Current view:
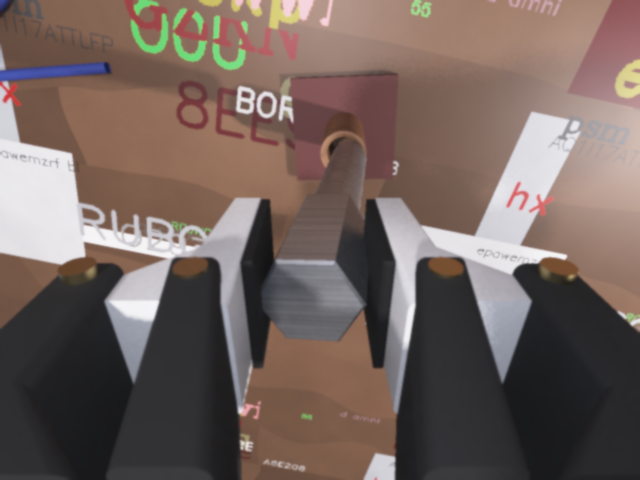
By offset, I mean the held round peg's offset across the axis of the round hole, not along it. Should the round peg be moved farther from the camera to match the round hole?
Yes
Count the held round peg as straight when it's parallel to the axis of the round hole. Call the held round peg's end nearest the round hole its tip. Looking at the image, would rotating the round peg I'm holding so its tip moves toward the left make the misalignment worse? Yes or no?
No
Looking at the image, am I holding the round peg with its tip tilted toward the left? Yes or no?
No
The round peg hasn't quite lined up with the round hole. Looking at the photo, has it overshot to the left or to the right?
It has overshot to the right.
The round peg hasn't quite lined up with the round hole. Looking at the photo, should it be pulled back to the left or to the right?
It should be pulled back to the left.
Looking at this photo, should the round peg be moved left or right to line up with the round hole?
It should be moved left.
